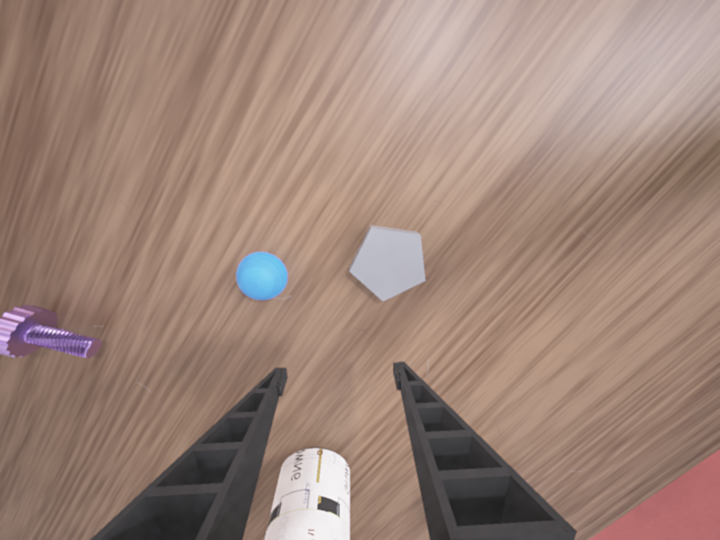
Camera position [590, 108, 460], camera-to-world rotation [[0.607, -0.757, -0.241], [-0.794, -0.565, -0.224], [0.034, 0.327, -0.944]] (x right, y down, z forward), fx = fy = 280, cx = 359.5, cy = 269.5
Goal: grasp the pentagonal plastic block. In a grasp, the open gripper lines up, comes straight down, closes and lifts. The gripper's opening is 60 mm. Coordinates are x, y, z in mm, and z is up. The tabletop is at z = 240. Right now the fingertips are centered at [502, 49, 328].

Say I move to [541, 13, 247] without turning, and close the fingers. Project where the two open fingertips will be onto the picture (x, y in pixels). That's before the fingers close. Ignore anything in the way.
[370, 296] and [441, 293]

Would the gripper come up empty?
Yes

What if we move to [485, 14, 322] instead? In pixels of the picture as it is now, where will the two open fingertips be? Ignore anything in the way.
[323, 410] and [418, 405]

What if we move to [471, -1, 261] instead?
[334, 371] and [403, 368]

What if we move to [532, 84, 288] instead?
[280, 273] and [372, 270]

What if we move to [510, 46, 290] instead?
[309, 329] and [396, 325]
